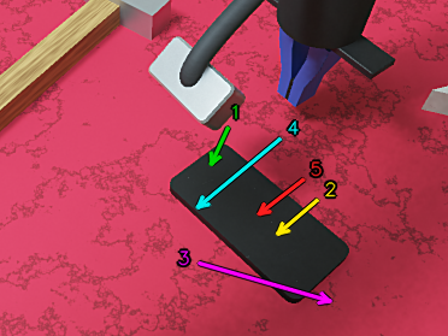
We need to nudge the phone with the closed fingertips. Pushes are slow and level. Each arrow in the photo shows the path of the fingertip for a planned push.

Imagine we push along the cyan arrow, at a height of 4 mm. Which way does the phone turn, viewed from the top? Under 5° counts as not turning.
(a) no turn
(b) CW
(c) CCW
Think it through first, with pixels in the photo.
The push goes from [279, 139] to [198, 206].
In the photo, it goes mostly left.
The center of mass is at [255, 217].
The push's line passes above the center of mass.
Pushing left, above the center of mass, turns it counterclockwise.
Answer: c
